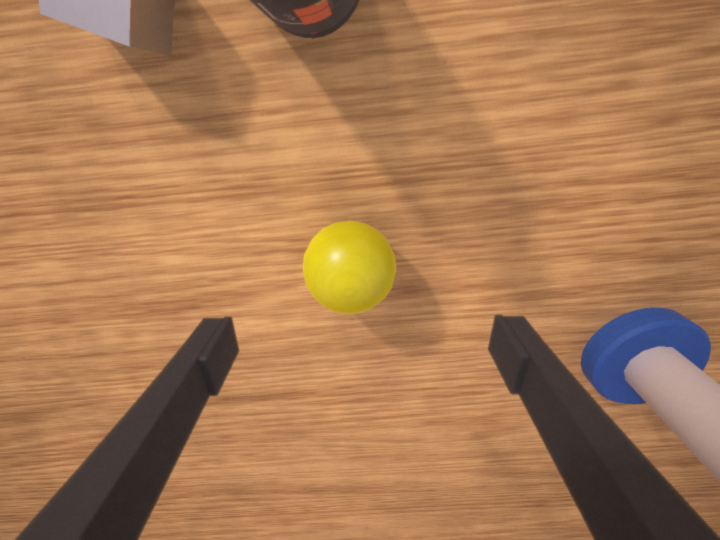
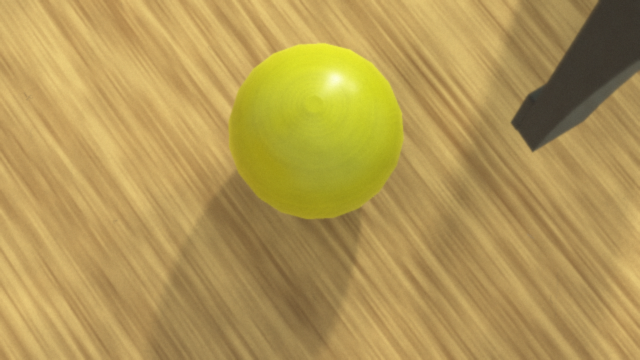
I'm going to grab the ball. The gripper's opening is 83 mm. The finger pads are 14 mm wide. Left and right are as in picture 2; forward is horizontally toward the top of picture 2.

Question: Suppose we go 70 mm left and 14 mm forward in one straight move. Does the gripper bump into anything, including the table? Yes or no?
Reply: No
